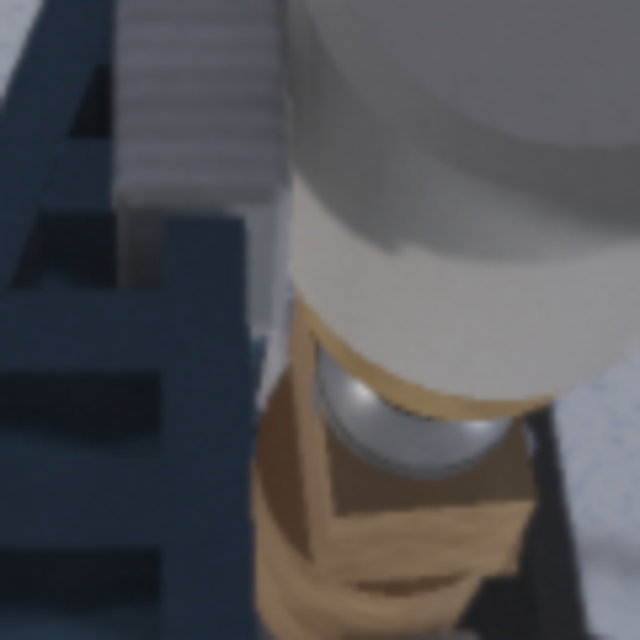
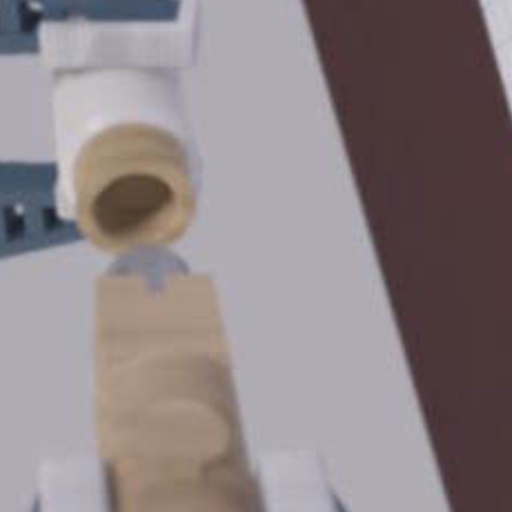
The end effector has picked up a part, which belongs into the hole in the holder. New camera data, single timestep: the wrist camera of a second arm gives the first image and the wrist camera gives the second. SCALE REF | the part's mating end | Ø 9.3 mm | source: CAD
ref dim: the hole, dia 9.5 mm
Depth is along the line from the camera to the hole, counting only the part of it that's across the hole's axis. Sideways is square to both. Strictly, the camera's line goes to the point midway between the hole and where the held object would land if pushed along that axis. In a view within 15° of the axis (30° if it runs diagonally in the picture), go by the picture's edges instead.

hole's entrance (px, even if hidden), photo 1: (458, 248)
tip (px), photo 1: (431, 333)
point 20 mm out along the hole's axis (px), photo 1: (410, 391)
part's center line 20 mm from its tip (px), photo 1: (390, 457)
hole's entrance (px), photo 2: (136, 209)
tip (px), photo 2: (145, 271)
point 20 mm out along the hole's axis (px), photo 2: (154, 327)
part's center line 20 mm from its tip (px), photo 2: (165, 406)
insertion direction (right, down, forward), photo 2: [-0.05, -0.70, 0.71]
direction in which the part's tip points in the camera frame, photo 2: [-0.04, -0.70, 0.71]
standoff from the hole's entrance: 11.2 mm
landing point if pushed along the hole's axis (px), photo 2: (135, 209)
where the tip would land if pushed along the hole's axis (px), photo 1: (460, 249)
